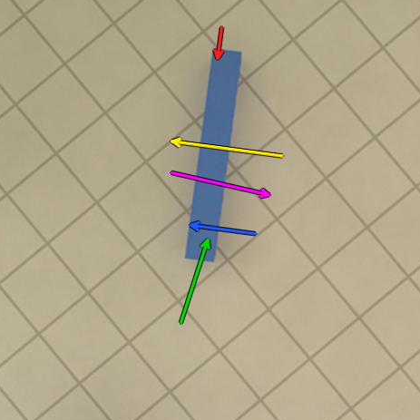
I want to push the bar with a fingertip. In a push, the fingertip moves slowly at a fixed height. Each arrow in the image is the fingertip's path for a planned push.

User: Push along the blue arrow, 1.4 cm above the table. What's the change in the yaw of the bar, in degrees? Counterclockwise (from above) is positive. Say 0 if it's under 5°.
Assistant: -18
